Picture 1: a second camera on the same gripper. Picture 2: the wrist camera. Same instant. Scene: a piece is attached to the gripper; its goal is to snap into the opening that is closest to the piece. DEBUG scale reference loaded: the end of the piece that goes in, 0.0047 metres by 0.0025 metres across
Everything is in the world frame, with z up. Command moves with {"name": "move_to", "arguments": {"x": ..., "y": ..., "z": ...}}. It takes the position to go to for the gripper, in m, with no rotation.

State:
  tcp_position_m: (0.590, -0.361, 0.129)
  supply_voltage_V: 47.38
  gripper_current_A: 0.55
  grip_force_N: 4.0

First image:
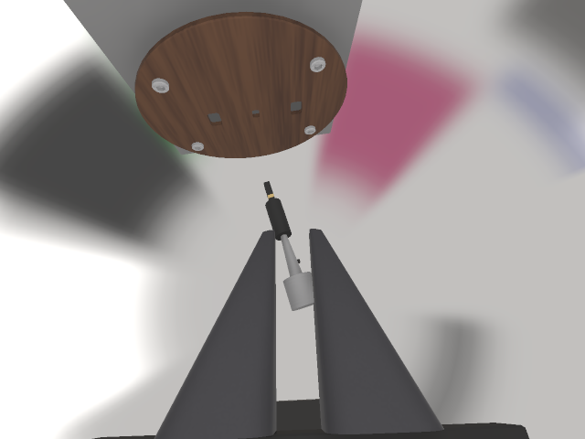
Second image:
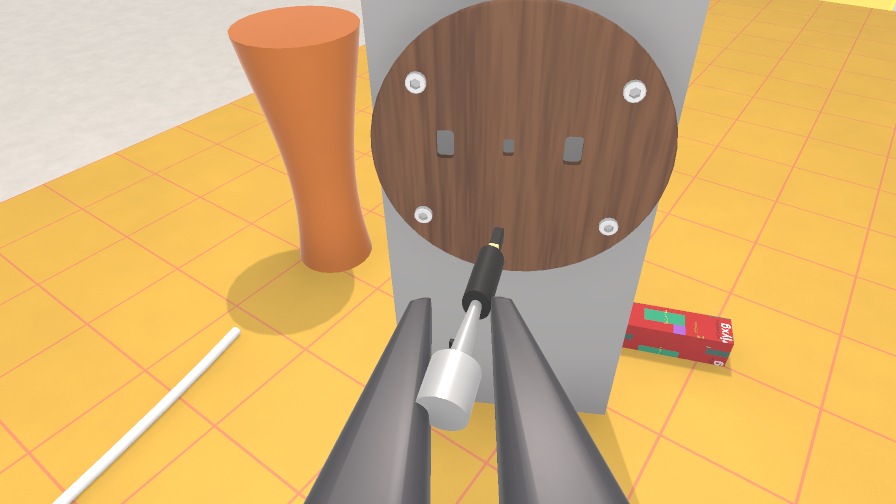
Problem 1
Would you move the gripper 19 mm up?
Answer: {"name": "move_to", "arguments": {"x": 0.590, "y": -0.361, "z": 0.148}}
